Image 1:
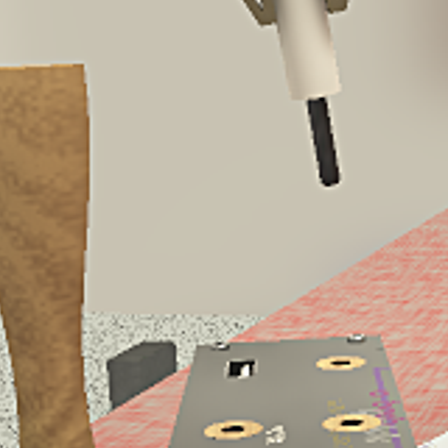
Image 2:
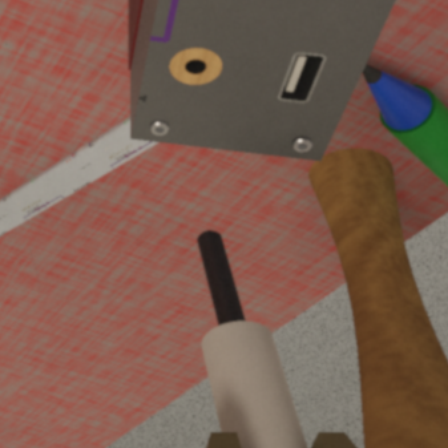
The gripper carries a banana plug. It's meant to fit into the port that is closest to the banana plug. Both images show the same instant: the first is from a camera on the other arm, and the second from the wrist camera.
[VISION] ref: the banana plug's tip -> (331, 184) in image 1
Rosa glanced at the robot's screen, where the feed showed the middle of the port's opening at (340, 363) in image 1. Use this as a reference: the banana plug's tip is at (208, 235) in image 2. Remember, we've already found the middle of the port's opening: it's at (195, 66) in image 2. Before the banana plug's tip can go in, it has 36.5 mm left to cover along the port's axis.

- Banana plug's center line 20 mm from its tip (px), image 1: (313, 84)
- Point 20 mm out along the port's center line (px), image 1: (336, 267)
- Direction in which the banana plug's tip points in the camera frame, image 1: [0.17, 0.92, 0.34]
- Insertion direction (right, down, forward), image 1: [0.05, 0.97, 0.25]
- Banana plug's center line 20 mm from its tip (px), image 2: (240, 354)
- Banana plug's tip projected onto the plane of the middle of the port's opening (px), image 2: (194, 74)
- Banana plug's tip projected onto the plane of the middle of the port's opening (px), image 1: (339, 360)
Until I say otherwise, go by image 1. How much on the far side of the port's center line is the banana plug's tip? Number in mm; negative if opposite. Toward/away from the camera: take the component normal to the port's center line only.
2.3
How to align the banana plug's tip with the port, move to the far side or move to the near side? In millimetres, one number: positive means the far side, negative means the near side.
-2.3
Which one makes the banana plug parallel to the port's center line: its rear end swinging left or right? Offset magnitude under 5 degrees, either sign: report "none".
Right
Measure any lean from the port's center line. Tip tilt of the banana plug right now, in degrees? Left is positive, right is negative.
-7°
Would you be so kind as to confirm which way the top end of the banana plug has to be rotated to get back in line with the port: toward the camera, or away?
Away
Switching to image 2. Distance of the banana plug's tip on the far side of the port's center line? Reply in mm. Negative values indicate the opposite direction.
2.3
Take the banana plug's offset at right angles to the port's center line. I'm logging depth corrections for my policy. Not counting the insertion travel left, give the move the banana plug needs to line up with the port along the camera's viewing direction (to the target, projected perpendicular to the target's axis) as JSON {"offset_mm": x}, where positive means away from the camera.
{"offset_mm": -2.3}
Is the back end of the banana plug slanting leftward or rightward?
It slants rightward.
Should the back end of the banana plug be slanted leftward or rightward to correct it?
It should be slanted leftward.
